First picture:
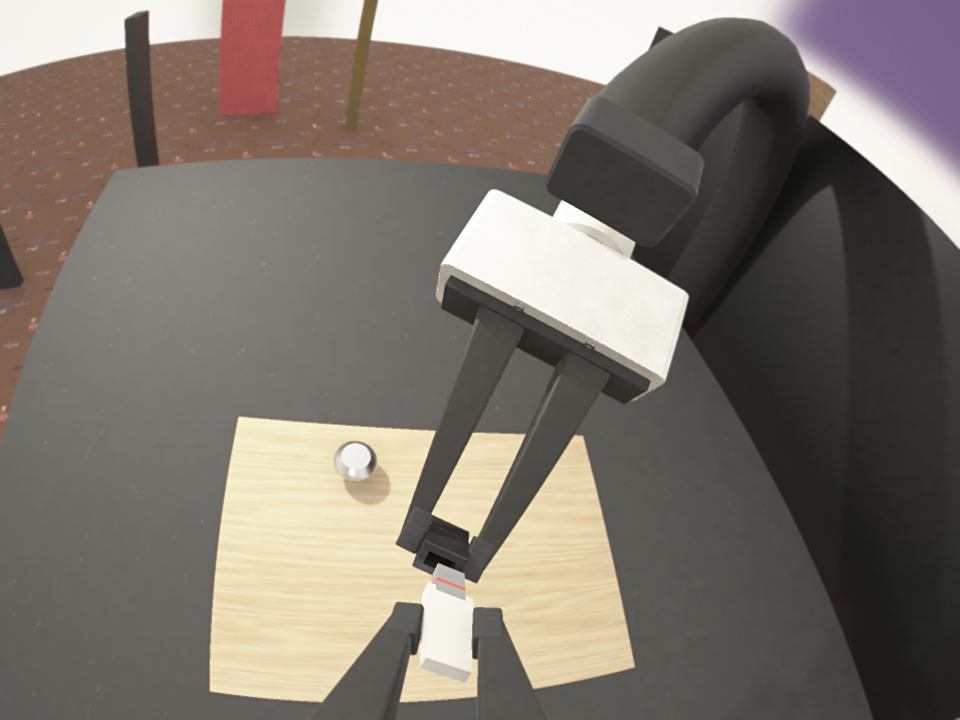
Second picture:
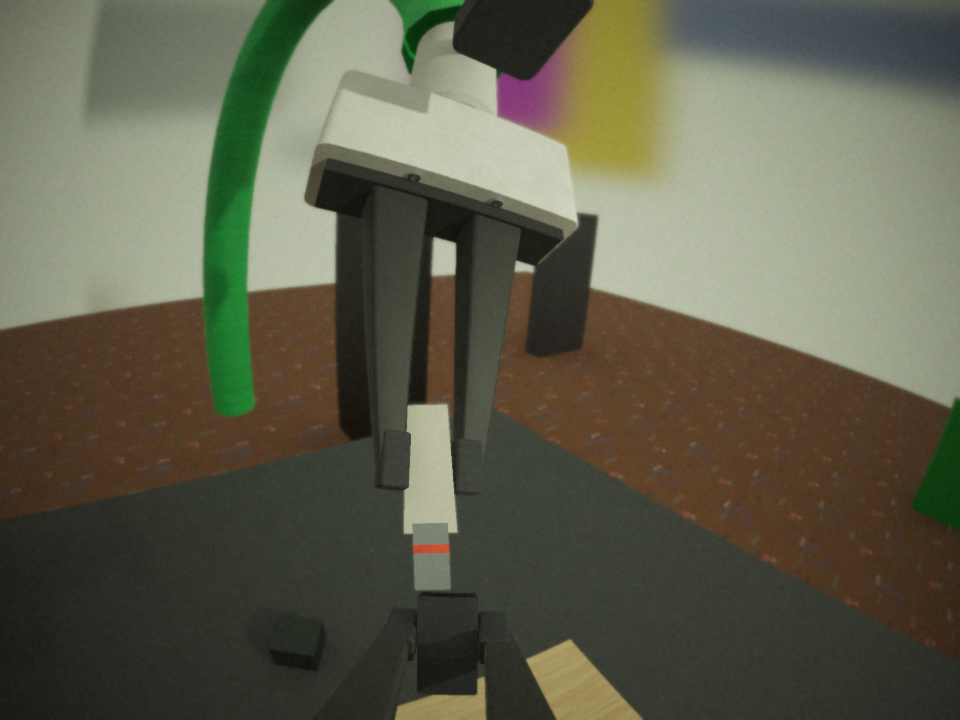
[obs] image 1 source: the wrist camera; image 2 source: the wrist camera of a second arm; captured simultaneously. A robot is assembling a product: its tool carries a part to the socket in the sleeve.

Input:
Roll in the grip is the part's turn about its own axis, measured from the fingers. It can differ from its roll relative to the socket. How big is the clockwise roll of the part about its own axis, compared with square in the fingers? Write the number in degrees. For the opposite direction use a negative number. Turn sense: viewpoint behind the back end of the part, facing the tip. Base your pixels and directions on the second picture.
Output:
+22.4

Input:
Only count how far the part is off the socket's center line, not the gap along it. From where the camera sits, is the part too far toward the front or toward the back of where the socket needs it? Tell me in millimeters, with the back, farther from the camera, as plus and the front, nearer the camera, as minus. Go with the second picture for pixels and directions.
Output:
+2 mm

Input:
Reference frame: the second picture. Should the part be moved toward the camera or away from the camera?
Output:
toward the camera

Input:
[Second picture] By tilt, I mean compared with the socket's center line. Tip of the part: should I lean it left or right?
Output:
Left.
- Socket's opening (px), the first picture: (439,563)
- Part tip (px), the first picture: (448,574)
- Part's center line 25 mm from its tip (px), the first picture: (447,608)
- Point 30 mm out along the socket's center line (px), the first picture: (431,602)
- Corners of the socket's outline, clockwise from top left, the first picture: (429,550), (456,563), (449,575), (422,563)
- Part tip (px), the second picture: (433,589)
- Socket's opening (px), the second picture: (448,594)
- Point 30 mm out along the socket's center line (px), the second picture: (449,496)
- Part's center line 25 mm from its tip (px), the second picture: (430,508)
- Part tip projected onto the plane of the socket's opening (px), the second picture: (433,593)
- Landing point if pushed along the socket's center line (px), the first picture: (448,572)
